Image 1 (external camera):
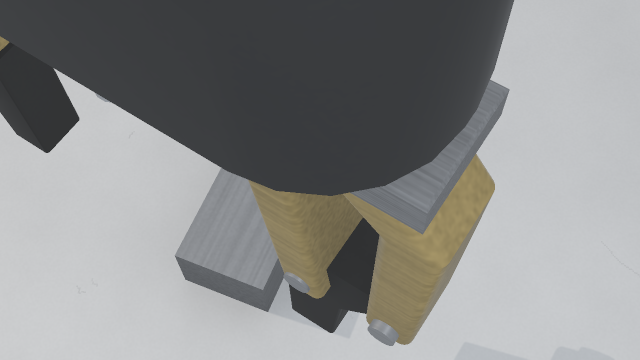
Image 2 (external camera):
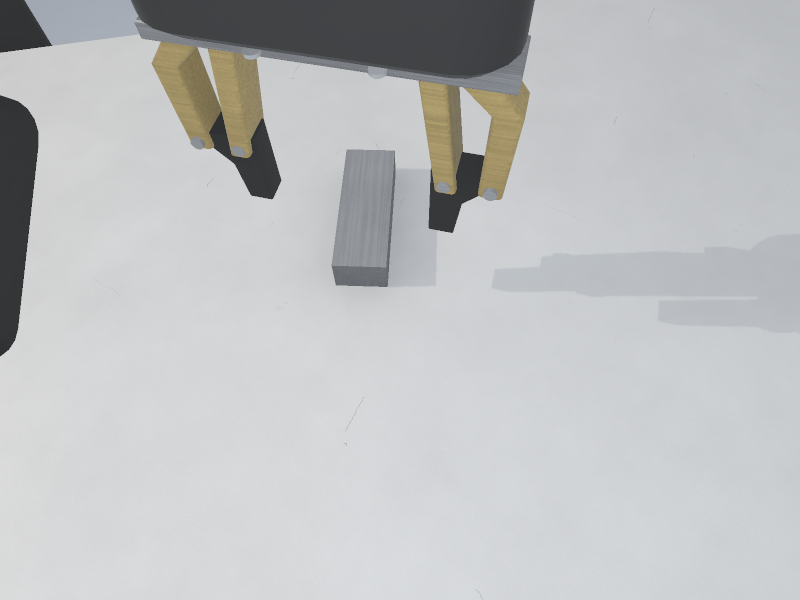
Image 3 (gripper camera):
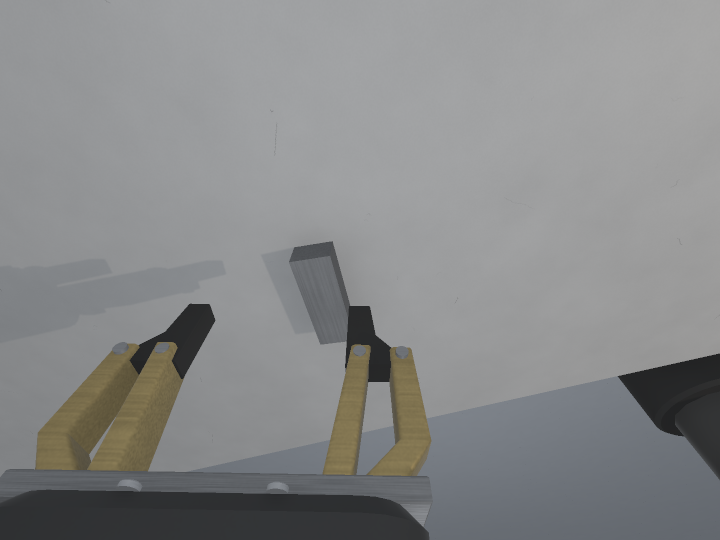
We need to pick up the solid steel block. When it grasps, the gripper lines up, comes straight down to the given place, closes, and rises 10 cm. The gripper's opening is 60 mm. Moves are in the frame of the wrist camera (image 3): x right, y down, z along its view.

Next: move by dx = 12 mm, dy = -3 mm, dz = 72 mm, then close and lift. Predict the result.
It's held firmly, and lifts cleanly.

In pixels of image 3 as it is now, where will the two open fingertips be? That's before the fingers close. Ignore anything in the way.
(281, 293) and (371, 294)
